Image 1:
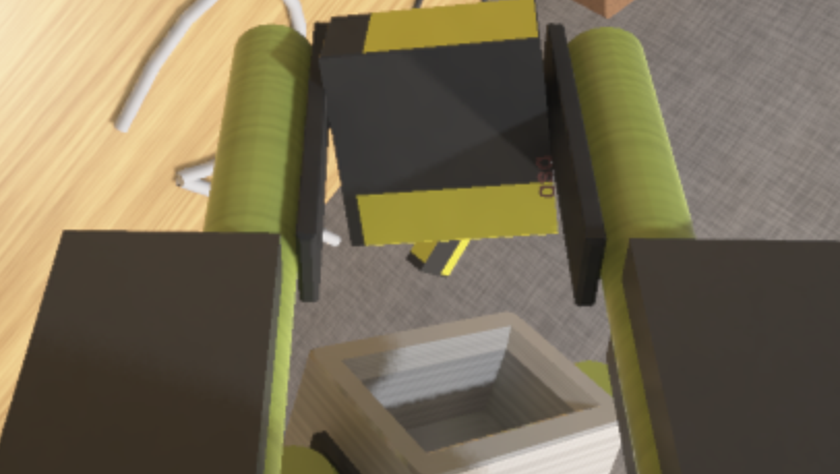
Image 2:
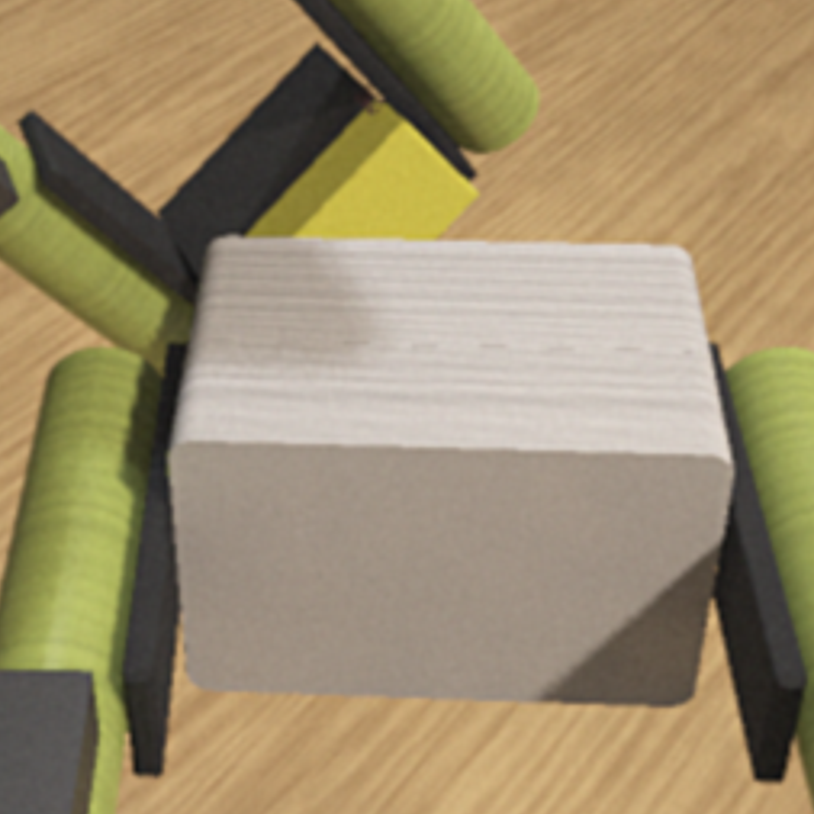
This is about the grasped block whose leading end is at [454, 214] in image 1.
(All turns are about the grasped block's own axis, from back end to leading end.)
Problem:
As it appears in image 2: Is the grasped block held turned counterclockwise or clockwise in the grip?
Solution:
Counterclockwise
